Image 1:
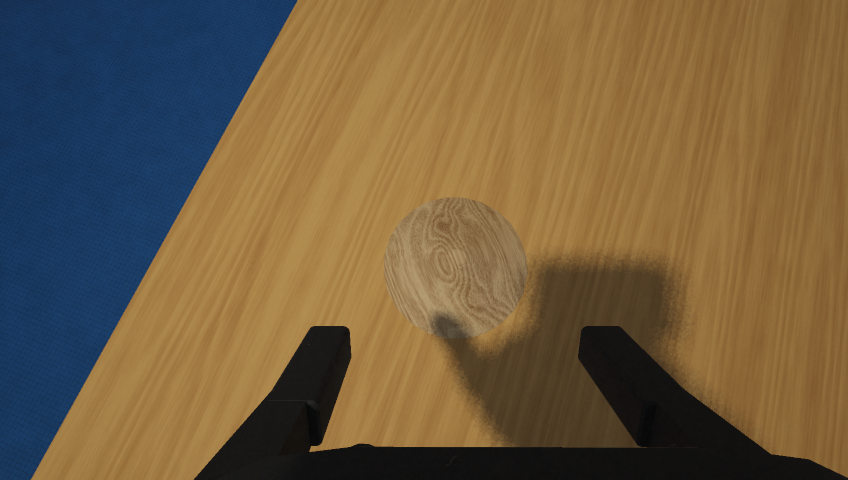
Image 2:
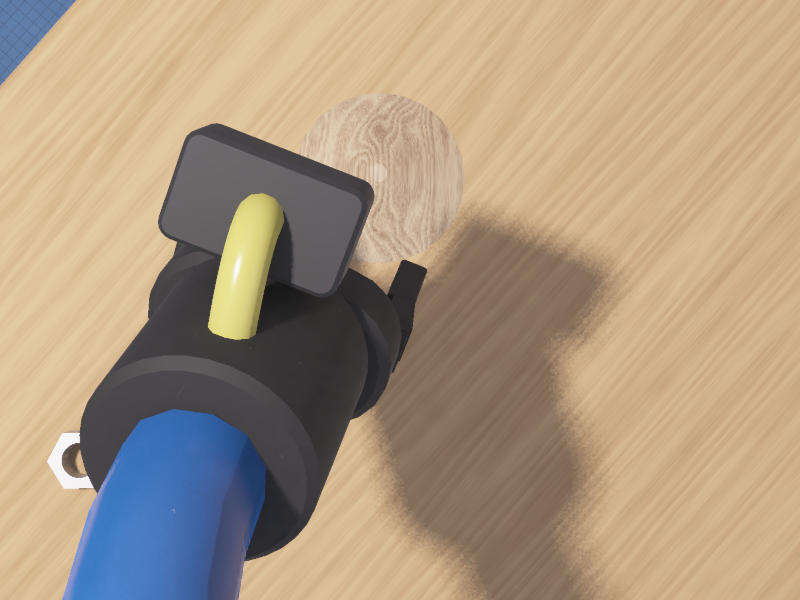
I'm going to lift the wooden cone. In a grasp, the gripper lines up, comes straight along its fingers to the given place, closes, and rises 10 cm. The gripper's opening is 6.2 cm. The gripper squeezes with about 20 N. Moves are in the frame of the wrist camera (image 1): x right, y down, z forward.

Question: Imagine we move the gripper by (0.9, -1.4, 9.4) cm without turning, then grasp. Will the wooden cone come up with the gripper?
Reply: No

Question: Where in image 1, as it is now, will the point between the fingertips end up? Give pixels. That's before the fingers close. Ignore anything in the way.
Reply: (460, 266)

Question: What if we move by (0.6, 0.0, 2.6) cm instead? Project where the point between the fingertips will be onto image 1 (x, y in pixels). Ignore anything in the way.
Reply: (474, 321)

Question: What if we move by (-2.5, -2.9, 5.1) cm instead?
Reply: (389, 238)

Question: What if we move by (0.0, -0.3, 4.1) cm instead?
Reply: (453, 305)

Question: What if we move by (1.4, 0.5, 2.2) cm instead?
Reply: (500, 338)
